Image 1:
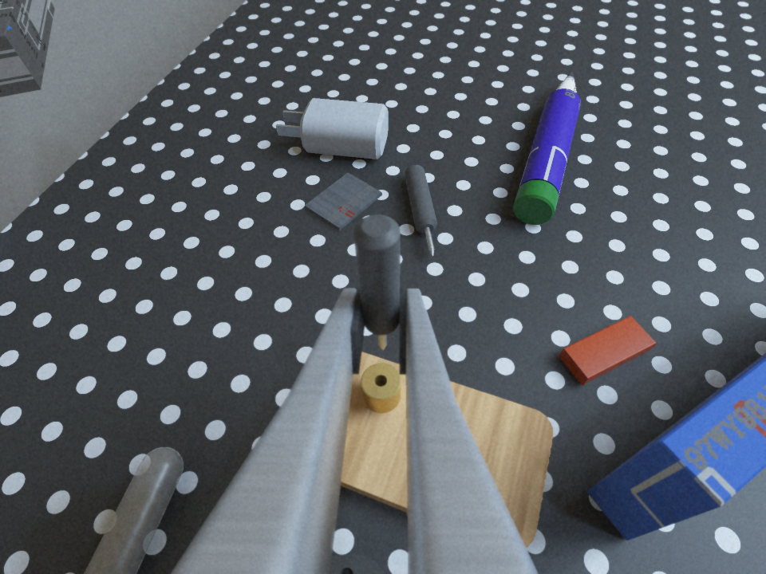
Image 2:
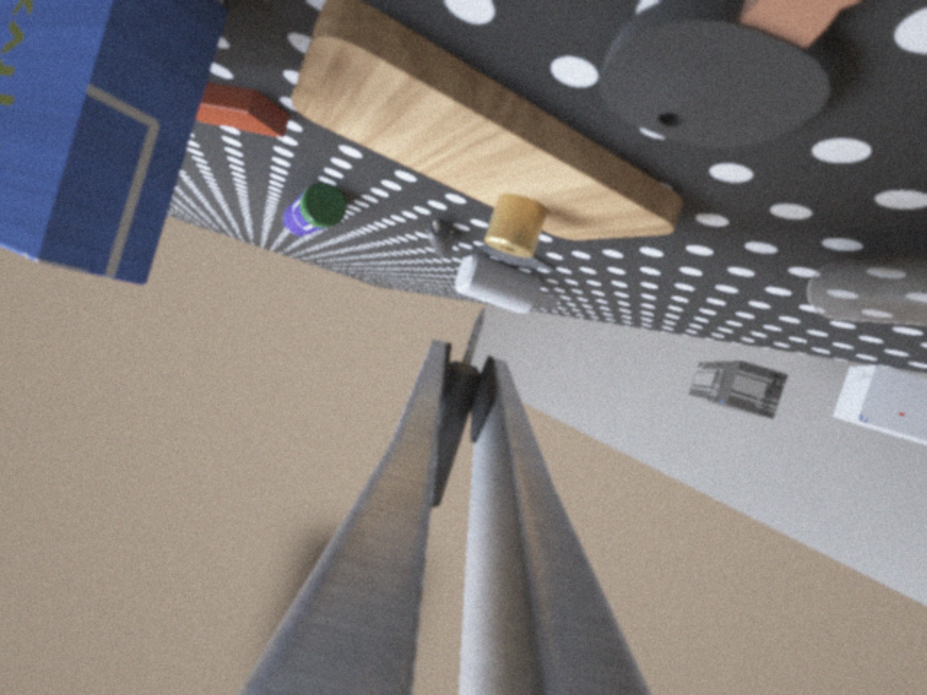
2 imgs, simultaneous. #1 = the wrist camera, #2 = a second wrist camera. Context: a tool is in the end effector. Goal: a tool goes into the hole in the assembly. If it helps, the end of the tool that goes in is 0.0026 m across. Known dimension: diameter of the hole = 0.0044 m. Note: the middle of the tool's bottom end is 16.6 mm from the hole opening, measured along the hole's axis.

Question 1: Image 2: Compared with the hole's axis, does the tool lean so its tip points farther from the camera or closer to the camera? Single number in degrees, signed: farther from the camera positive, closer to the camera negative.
0
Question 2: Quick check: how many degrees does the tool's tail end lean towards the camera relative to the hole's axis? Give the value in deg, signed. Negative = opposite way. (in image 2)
0
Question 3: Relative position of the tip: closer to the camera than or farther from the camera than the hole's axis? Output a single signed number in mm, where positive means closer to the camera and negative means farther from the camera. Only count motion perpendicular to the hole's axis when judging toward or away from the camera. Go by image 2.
-3.0
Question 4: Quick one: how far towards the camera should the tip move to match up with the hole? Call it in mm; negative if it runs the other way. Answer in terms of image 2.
+3.0
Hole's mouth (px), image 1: (380, 380)
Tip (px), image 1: (383, 349)
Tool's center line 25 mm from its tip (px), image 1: (380, 307)
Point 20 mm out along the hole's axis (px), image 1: (379, 353)
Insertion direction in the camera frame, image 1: [0.02, 0.58, 0.81]
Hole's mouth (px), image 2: (508, 248)
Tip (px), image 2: (484, 306)
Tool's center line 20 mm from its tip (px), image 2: (462, 375)
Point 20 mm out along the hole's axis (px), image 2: (485, 319)
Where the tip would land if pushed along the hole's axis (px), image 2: (502, 249)
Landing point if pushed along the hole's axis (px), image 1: (384, 372)
